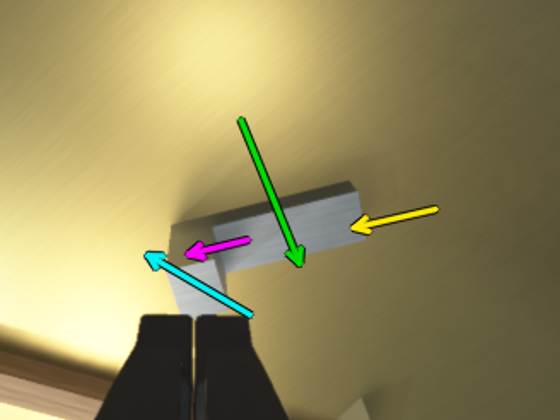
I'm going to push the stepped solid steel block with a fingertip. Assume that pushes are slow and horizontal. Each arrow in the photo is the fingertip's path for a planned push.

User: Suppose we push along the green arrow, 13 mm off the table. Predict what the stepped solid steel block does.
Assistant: It slides, and turns clockwise by about 50° (seen from above).
